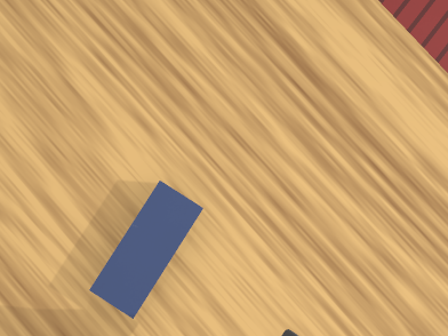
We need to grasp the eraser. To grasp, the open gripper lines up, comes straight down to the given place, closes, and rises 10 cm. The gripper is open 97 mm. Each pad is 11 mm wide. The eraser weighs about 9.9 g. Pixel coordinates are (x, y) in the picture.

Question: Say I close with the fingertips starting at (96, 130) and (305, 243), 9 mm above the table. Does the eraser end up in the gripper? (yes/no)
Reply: no
